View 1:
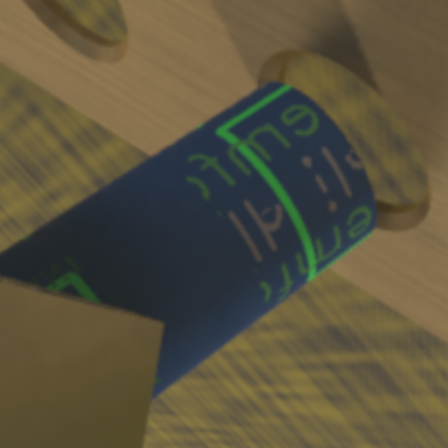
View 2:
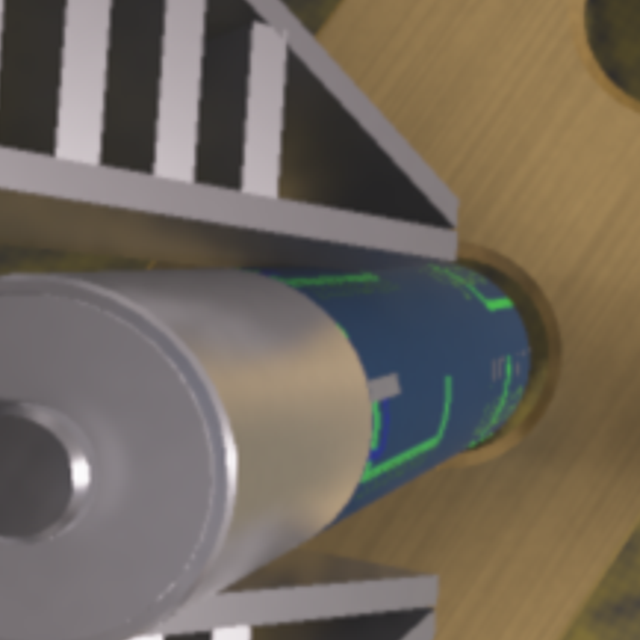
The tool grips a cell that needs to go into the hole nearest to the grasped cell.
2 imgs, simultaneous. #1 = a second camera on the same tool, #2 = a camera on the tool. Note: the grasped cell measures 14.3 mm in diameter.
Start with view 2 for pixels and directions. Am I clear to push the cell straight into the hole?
No. Tilt the cell's tail end 5° to the right and 8° toward the top of the picture, pivoting on its tip. Then push it straight in.
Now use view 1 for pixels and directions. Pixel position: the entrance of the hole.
(342, 146)
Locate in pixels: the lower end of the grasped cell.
(318, 161)
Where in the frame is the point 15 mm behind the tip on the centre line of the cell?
(166, 267)
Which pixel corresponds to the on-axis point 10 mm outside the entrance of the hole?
(261, 225)
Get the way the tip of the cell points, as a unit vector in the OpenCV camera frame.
[0.71, -0.60, 0.38]
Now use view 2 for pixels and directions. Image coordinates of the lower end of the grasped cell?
(435, 356)
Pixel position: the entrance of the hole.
(445, 353)
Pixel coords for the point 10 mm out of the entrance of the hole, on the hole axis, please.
(418, 345)
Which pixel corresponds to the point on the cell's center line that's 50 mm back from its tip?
(33, 470)
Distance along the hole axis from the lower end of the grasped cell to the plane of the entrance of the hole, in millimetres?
2.4 mm
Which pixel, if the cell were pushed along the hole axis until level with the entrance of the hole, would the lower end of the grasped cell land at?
(441, 358)
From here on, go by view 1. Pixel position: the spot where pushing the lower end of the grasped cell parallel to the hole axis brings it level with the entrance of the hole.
(337, 143)
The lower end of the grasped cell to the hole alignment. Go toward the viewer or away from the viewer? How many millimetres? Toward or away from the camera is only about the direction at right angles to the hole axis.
Toward, 0.2 mm
